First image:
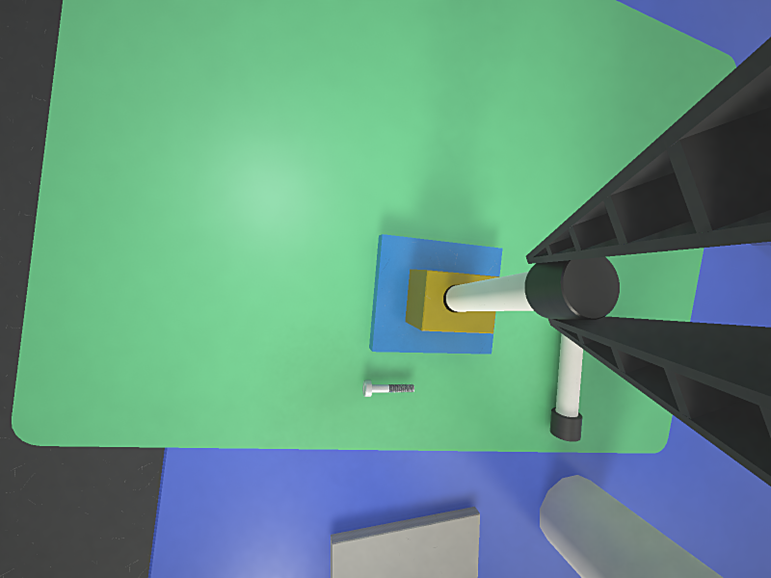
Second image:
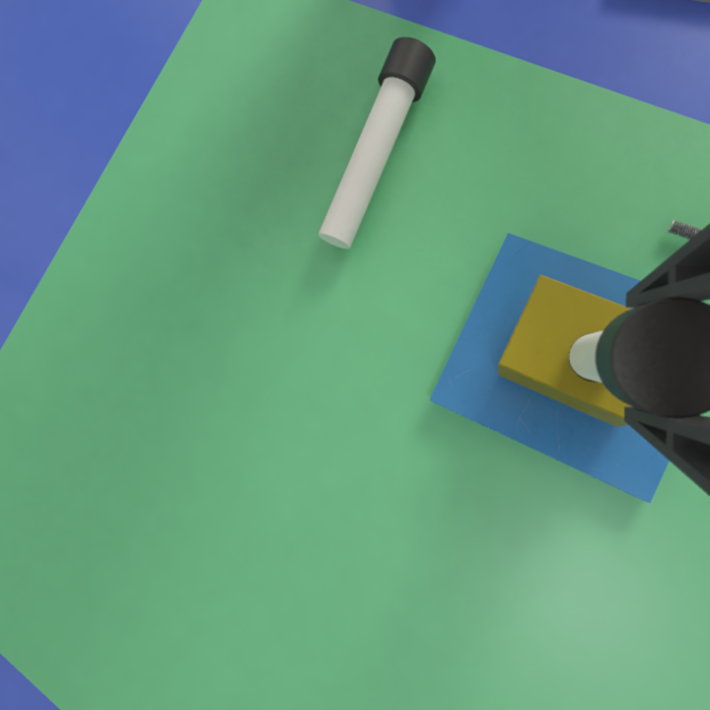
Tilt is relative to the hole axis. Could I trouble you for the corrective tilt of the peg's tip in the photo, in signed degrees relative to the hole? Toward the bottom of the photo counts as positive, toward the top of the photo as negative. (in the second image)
+9°
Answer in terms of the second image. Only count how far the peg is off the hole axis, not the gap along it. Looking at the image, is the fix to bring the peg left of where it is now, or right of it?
The fix is to bring it right.
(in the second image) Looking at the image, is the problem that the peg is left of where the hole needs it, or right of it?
It's left of it.
